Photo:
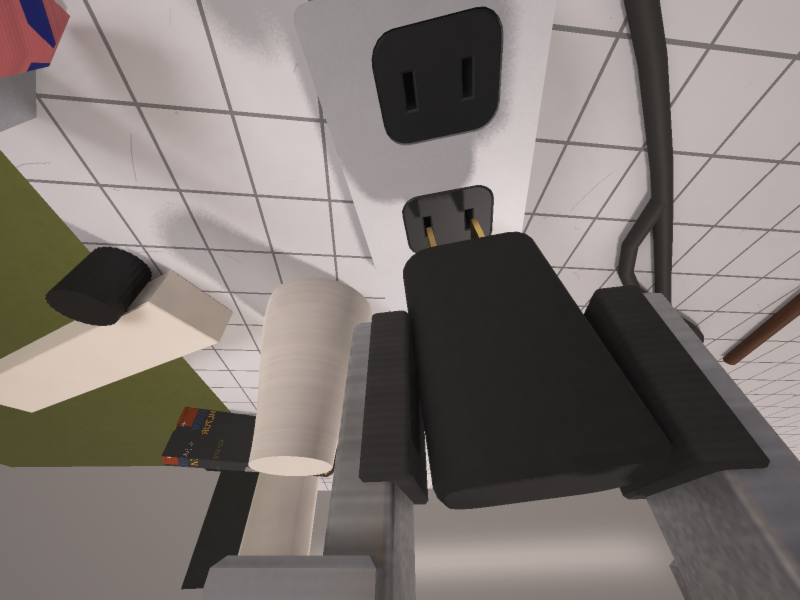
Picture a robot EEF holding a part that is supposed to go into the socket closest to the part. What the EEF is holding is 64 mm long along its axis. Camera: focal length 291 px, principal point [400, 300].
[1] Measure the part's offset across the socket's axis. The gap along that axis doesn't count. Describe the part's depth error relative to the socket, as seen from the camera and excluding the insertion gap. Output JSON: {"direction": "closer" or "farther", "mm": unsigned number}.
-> {"direction": "closer", "mm": 1.6}
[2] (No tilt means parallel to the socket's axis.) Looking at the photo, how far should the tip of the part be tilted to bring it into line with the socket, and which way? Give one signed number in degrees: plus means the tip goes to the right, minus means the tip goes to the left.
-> 4°
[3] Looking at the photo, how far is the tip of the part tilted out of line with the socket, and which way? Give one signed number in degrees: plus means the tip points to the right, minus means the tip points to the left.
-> -4°
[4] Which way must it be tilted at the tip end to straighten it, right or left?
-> right
